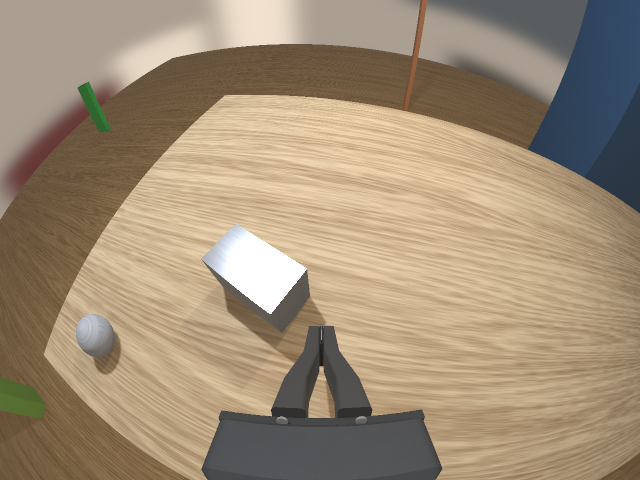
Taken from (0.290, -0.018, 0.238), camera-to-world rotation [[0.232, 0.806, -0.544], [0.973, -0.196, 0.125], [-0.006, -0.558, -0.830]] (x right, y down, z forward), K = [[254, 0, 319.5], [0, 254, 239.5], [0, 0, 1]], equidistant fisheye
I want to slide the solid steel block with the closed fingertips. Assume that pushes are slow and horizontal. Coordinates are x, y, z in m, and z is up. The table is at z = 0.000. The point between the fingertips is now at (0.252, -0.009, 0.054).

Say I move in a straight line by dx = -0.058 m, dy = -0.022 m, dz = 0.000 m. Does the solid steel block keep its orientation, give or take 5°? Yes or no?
No

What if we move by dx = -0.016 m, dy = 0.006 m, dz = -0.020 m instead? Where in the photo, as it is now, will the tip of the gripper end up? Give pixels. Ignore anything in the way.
(324, 322)

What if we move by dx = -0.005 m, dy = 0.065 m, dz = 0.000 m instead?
(401, 309)

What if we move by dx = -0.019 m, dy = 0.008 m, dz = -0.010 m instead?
(326, 315)

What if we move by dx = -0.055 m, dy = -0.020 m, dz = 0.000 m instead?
(280, 276)

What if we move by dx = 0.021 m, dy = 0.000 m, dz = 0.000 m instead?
(328, 365)

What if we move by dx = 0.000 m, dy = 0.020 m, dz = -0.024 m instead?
(345, 337)

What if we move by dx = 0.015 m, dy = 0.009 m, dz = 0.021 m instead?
(341, 349)
